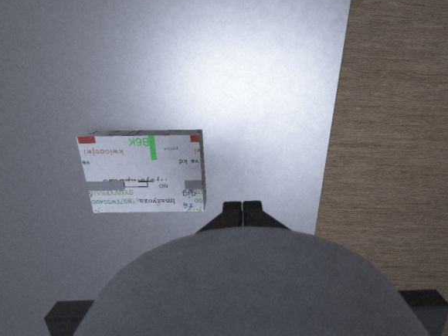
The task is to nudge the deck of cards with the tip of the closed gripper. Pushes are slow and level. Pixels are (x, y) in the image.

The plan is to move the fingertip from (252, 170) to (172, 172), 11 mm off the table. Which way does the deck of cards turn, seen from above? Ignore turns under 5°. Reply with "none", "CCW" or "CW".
none
